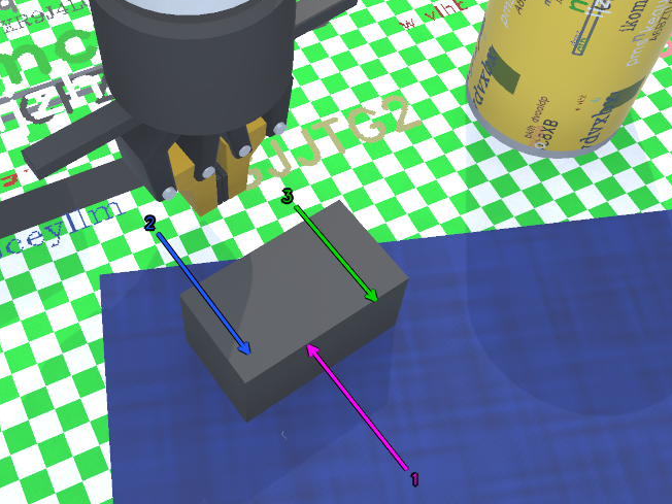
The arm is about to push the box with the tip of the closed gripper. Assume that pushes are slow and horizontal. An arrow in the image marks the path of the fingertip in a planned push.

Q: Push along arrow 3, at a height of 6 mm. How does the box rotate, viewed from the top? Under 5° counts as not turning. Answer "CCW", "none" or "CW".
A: CW
